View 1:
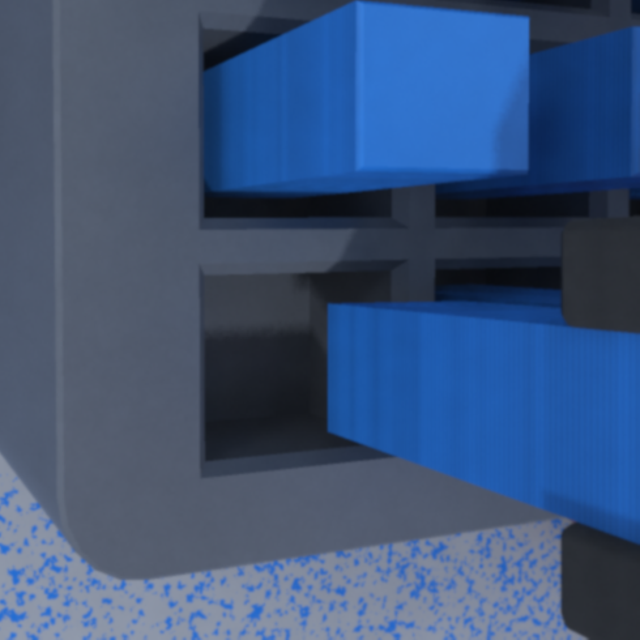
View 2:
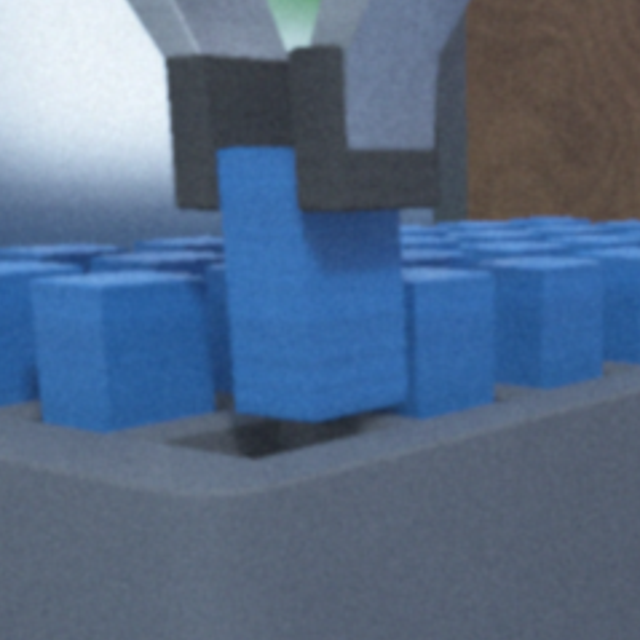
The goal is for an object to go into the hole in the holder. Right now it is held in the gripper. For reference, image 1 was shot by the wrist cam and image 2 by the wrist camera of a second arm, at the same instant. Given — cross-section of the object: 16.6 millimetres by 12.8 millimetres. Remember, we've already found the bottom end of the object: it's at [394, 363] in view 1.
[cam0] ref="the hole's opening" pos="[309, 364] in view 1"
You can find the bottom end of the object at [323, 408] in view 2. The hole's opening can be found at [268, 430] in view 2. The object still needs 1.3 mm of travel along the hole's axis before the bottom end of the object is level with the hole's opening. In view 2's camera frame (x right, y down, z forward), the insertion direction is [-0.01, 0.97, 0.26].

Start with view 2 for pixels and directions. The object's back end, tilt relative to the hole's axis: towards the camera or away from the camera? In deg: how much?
1 deg away
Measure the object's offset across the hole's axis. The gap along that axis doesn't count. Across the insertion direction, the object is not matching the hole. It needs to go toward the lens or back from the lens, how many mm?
Toward the lens, 6.5 mm.
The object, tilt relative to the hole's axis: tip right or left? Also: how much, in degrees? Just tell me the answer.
1 deg right
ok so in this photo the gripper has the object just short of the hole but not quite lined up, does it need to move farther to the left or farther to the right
farther to the left
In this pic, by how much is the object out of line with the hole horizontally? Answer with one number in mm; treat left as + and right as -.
-6.7 mm
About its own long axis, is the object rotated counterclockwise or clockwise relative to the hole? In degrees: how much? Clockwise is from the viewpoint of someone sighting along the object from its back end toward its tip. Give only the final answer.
1 deg clockwise
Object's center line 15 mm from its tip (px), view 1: [535, 391]
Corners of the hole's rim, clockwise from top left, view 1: [210, 275], [400, 270], [399, 445], [211, 465]
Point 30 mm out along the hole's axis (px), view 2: [255, 167]
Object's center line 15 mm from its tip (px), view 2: [316, 285]
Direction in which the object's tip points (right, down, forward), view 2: [0.01, 0.97, 0.25]
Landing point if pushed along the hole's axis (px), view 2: [323, 418]
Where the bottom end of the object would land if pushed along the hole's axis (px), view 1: [384, 361]
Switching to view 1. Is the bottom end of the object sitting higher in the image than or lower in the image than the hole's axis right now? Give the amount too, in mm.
2.1 mm higher
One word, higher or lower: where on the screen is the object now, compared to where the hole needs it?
higher
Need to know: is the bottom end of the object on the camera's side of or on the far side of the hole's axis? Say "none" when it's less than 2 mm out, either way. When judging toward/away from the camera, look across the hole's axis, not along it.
Far side
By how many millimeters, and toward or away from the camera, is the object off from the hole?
9.0 mm away from the camera.
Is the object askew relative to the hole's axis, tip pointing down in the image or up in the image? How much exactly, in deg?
1 deg down
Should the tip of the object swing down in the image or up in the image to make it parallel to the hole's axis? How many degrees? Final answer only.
1 deg up
